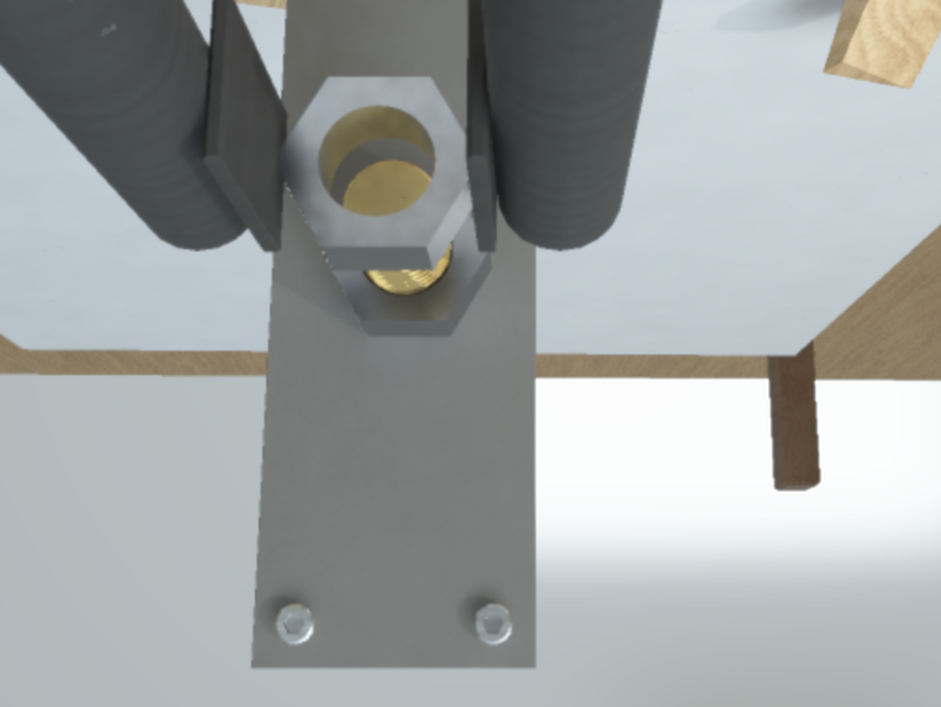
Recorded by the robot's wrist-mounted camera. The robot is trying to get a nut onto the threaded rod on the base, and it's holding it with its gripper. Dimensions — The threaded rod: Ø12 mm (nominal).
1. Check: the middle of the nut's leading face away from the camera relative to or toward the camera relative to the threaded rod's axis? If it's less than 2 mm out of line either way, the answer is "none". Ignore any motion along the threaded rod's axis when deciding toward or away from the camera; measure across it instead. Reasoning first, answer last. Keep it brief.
Leading end at (386, 190), threaded rod at (391, 205)
Gap along the axis ≈ 6.5 mm
Pushed straight on, it lands at (391, 207)
Its miss has a component of 1.9 px toward the camera
Scale that way ≈ 8.04 px/mm
Offset = 1.9 / 8.04 = 0.2 mm
So: none
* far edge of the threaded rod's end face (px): (377, 161)
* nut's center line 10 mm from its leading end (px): (376, 160)
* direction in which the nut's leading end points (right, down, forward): [0.00, 0.28, 0.96]
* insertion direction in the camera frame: [0.00, 0.28, 0.96]
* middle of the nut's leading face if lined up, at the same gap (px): (385, 188)
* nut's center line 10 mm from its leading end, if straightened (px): (376, 160)
